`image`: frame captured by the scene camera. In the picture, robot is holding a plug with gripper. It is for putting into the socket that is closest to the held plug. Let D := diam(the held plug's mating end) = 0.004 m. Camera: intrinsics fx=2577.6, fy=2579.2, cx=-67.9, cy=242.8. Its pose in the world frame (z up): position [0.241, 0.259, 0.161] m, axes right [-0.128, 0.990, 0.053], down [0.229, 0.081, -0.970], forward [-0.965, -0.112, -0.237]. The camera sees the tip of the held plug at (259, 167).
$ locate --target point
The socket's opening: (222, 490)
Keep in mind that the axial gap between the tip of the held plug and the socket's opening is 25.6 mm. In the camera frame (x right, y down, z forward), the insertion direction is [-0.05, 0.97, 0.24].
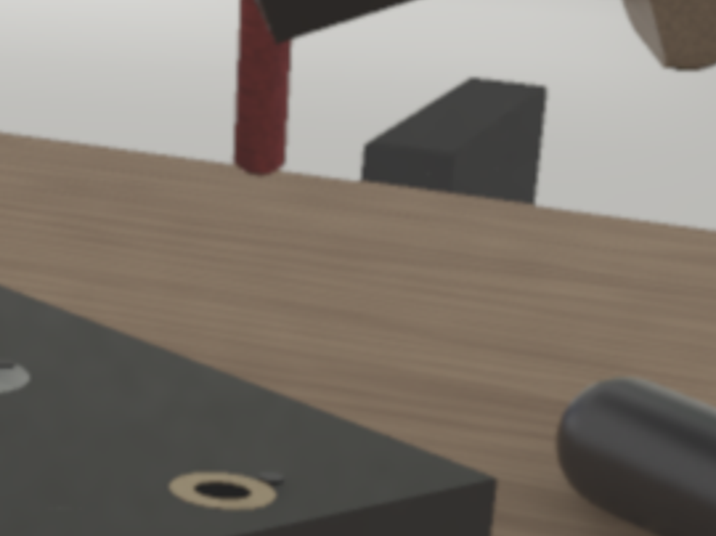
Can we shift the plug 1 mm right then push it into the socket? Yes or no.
No. That move goes the wrong way. Swing the plug's rear end 16 degrees away from the camera, pivoting on its tip. Shift the plug 1 mm left. Then slide it straight in.

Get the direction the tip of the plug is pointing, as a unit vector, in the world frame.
[-0.28, 0.04, -0.96]

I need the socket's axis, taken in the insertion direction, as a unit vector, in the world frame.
[0.00, 0.00, -1.00]

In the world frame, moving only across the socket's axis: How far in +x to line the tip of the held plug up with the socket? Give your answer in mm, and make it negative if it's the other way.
0

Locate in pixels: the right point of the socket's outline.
(252, 493)

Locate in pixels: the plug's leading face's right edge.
(277, 168)

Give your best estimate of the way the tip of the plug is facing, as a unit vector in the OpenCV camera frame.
[0.02, 0.87, 0.50]

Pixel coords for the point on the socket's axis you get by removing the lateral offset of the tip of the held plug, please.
(249, 167)

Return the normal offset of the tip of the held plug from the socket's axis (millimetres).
1 mm
